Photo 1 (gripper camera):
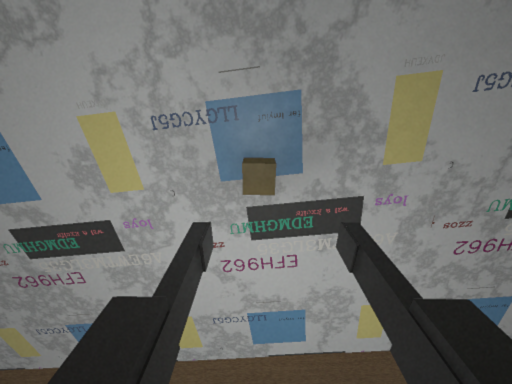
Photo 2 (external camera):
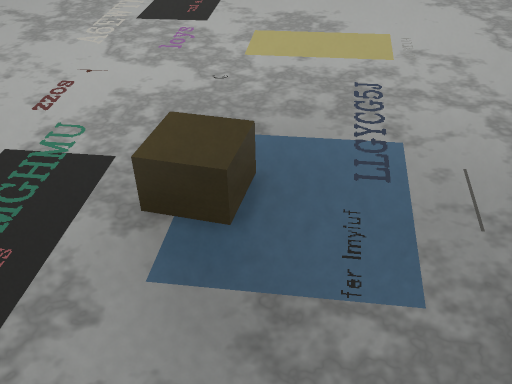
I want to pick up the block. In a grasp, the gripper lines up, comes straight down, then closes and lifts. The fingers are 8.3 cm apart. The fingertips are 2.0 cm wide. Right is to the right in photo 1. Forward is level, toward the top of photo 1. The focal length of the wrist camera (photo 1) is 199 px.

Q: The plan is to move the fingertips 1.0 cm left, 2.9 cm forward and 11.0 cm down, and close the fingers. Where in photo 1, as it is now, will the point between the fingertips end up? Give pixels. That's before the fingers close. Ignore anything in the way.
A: (259, 152)

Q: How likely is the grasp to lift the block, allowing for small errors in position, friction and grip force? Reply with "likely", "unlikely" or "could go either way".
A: could go either way
